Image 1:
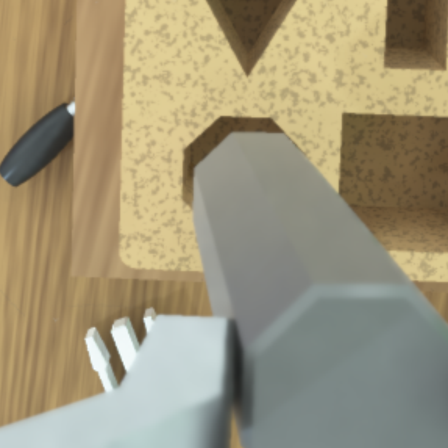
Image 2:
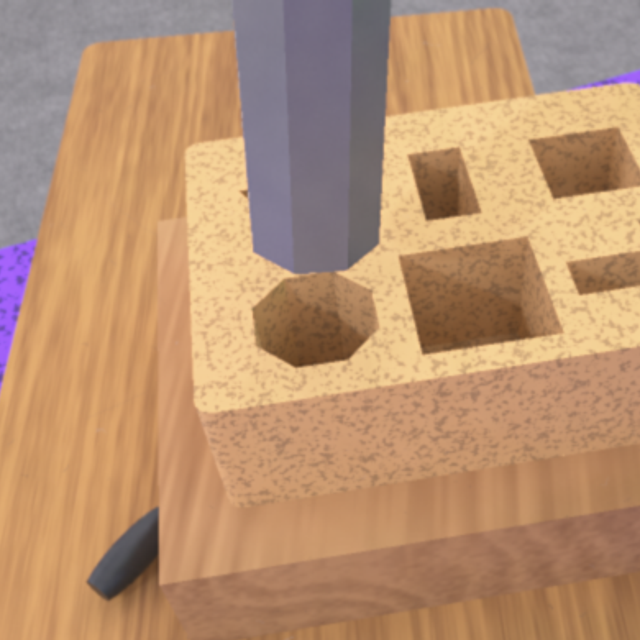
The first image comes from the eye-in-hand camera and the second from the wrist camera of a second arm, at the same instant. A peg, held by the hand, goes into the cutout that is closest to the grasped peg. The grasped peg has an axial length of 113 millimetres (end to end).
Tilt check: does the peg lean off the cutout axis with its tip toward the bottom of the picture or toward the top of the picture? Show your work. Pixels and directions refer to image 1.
Tip at [255, 193]
50 mm back along its center line: [286, 256]
If it were straight, that would be at [255, 274]
The difference has a component of 17.4 px toward the top of the picture
At about 5.53 px/mm, that's 17.4 / 5.53 = 3.1 mm
Its tail end leans asin(3.1 / 50) = 4° that way, so its tip points toward the bottom of the picture
Answer: Down

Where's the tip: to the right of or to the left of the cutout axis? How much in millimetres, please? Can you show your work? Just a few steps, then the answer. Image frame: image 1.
Tip at [255, 193], cutout at [243, 177]
Gap along the axis ≈ 23.2 mm
Pushed straight in, it lands at [255, 166]
Its miss has a component of 11.5 px to the right
Scale that way ≈ 4.13 px/mm
Offset = 11.5 / 4.13 = 2.8 mm
Answer: Right, 2.8 mm

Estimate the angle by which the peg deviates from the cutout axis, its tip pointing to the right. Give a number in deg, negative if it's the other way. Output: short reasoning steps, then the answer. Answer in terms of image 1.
Tip at [255, 193]
50 mm back along its center line: [286, 256]
If it were straight, that would be at [255, 274]
The difference has a component of 30.3 px to the right
At about 5.7 px/mm, that's 30.3 / 5.7 = 5.3 mm
Its tail end leans asin(5.3 / 50) = 6° that way, so its tip points to the left
Answer: -6

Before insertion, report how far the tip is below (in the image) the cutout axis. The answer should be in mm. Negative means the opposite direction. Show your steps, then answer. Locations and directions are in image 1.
Tip at [255, 193], cutout at [243, 177]
Gap along the axis ≈ 23.2 mm
Pushed straight in, it lands at [255, 166]
Its miss has a component of 10.4 px toward the top of the picture
Scale that way ≈ 4.05 px/mm
Offset = 10.4 / 4.05 = 2.6 mm
Answer: -2.6
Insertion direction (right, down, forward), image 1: [0.02, -0.11, 0.99]
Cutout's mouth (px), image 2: [315, 317]
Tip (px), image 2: [314, 236]
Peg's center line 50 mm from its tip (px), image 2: [310, 15]
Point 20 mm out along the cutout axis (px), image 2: [305, 256]
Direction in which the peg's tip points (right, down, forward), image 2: [-0.04, 0.67, 0.74]
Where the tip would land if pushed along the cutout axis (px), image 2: [324, 307]

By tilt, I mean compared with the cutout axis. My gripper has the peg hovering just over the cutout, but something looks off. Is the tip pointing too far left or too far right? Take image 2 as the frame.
Too far left.

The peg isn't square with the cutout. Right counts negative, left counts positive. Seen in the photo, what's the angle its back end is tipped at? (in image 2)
-6°
